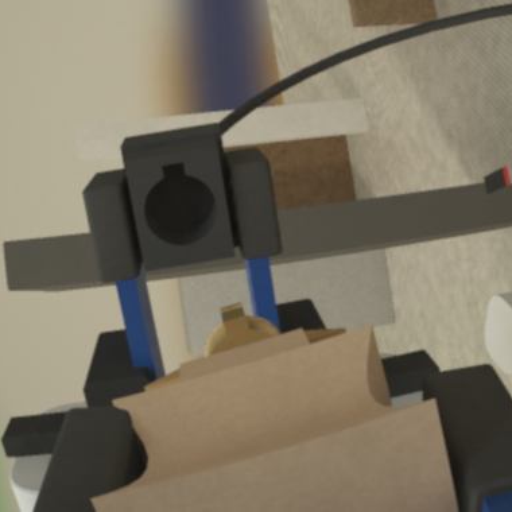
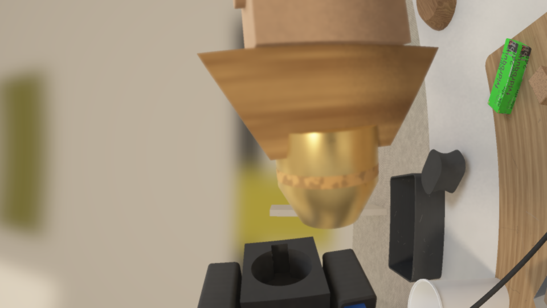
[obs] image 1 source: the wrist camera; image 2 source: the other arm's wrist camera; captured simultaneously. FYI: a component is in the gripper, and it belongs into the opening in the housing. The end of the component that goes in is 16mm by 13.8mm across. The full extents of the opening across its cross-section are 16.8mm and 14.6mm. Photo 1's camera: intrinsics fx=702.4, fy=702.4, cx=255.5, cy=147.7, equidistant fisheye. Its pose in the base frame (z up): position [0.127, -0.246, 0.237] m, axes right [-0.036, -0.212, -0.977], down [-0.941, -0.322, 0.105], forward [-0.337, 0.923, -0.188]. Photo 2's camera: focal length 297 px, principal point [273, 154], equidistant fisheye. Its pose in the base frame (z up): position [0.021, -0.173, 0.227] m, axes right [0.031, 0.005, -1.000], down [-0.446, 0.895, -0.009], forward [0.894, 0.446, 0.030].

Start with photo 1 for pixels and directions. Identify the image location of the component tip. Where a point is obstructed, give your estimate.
[243, 343]
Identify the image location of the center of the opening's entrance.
[180, 210]
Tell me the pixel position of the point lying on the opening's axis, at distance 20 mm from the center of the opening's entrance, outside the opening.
[180, 238]
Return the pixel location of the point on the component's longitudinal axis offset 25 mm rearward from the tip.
[258, 401]
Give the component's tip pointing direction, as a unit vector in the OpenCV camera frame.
[-0.10, -0.07, 0.99]
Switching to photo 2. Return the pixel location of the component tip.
[329, 216]
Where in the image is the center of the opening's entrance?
[281, 265]
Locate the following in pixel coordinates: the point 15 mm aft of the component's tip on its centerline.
[323, 109]
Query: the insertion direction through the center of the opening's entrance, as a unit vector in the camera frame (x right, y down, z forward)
[0.10, 0.96, 0.28]
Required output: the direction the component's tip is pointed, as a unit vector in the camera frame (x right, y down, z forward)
[0.09, 0.98, 0.19]
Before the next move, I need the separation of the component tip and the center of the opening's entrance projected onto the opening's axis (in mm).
23
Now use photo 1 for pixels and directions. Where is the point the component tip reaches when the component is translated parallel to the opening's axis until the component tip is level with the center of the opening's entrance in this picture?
[233, 296]
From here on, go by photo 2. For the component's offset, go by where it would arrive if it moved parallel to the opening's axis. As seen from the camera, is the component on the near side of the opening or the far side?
near
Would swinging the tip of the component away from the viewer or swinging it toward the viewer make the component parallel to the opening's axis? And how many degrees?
5.3 degrees away
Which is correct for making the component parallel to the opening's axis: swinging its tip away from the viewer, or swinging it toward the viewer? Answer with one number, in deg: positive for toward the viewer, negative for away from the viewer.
-5.3
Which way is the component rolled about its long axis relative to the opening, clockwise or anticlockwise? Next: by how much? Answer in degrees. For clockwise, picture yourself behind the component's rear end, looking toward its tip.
6.9 degrees anticlockwise
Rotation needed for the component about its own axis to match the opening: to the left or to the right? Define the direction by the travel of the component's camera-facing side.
left
